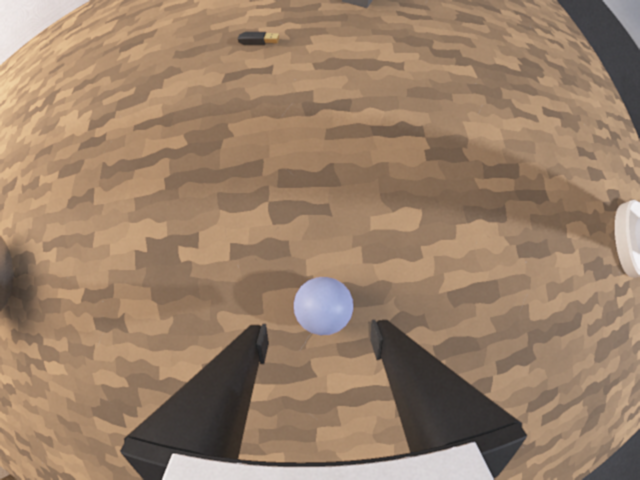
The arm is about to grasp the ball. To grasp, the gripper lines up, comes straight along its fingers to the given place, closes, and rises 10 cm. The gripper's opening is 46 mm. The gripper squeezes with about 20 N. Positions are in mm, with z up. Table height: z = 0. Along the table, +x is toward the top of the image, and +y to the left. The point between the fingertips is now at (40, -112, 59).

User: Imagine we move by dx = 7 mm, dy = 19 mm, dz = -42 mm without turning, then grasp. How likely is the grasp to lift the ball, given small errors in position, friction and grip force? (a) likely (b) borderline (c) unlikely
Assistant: c

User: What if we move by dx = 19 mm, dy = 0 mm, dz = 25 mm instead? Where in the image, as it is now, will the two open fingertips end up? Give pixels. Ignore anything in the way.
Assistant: (256, 292) and (383, 287)

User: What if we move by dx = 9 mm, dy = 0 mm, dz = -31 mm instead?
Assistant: (277, 308) and (360, 305)
